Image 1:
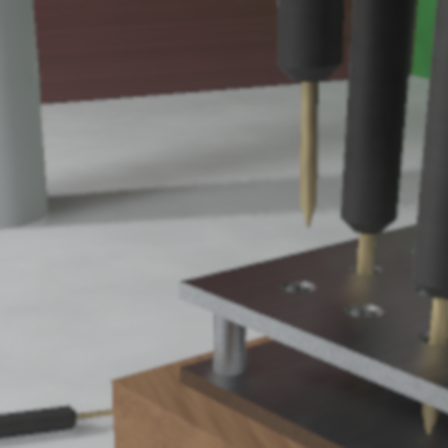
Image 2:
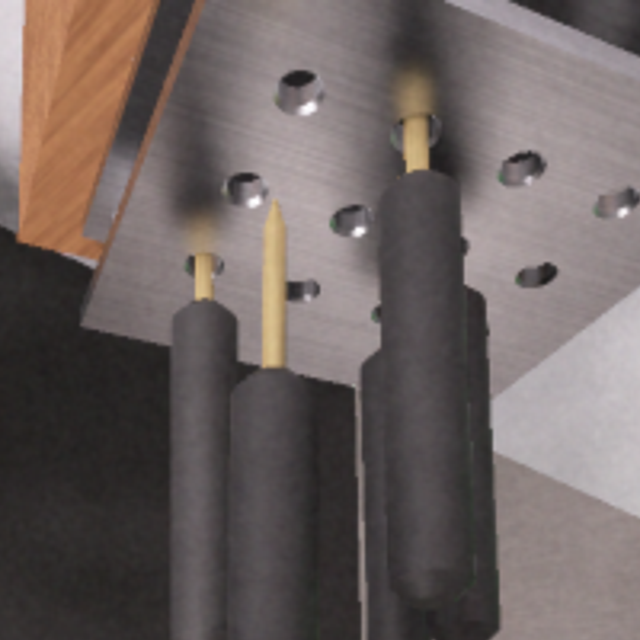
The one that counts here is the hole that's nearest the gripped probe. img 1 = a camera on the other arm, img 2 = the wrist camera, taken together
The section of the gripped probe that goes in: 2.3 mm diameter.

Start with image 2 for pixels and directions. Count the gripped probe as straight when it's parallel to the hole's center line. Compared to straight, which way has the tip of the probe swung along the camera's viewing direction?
Away from the camera
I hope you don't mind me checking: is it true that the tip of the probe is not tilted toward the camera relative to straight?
Yes
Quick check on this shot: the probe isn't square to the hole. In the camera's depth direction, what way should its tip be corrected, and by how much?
Toward the camera, 2°
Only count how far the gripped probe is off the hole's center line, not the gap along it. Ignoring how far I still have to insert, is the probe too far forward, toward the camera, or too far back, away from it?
It's too far back.
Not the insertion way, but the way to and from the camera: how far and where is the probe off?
2.2 mm too far from the camera
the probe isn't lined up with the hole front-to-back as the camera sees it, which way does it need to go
forward, toward the camera
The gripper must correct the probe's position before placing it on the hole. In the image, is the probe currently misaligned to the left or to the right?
To the left
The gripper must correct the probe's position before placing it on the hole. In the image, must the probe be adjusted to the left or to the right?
To the right
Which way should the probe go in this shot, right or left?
It should go right.
